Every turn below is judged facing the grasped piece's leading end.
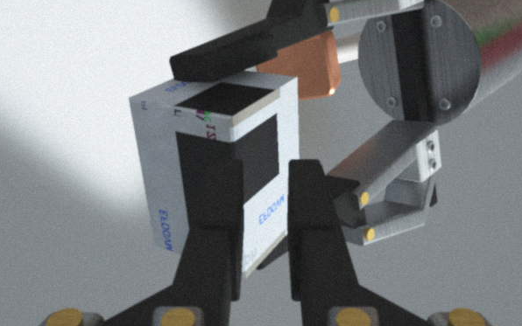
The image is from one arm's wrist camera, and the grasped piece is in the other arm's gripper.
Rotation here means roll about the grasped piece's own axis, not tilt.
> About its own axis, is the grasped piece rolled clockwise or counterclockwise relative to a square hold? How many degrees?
clockwise, 11°
